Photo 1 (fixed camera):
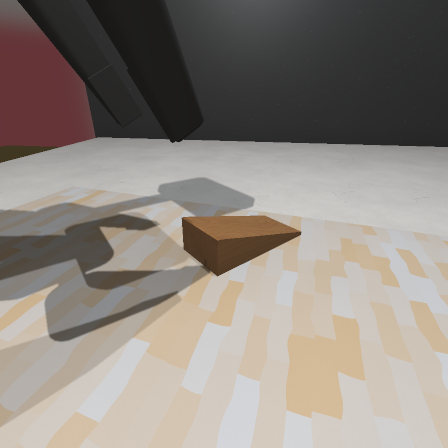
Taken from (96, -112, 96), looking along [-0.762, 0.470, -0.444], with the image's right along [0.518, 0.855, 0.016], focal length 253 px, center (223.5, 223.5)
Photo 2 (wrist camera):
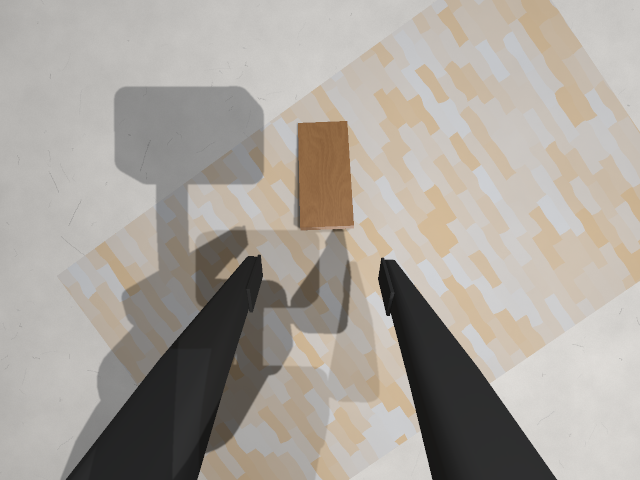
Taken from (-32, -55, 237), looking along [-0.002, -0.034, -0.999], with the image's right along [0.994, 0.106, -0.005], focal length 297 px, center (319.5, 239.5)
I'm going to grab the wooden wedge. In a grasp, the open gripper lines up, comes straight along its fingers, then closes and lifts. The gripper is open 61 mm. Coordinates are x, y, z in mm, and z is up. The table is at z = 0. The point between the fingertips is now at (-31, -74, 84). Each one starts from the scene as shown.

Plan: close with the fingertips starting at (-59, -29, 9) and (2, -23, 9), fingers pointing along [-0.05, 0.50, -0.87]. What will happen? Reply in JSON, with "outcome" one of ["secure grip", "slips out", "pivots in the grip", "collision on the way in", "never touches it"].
{"outcome": "secure grip"}

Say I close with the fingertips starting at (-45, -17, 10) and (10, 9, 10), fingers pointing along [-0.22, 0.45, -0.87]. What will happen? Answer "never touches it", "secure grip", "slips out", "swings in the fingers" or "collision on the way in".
collision on the way in

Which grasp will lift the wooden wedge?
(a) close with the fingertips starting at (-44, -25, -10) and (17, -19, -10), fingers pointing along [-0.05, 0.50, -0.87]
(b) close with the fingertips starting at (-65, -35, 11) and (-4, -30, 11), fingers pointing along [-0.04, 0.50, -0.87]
(b)

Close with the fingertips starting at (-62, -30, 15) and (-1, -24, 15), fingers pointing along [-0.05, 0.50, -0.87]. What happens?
It's held firmly, and lifts cleanly.

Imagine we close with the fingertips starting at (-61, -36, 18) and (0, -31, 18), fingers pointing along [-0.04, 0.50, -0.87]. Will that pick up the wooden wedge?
Yes

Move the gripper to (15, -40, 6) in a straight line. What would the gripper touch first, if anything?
The wooden wedge

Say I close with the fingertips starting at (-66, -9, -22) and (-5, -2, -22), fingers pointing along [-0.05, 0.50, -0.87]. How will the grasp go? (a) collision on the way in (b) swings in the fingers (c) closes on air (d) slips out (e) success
a

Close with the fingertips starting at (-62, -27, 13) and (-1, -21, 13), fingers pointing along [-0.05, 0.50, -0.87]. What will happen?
It's held firmly, and lifts cleanly.

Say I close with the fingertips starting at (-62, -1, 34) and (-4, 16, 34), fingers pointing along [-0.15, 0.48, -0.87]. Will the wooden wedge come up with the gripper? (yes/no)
no

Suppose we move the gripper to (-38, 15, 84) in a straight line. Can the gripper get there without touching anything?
Yes.

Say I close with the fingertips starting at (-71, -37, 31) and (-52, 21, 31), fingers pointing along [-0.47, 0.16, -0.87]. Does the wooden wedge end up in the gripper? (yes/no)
no

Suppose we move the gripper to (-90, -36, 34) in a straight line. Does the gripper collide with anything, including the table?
No.
